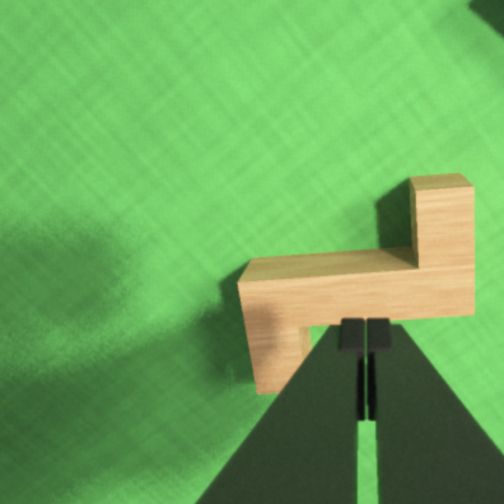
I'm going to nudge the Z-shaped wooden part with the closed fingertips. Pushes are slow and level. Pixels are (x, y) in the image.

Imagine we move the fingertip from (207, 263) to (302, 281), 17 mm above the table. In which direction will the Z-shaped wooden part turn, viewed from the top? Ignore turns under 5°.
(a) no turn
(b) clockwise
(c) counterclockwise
a
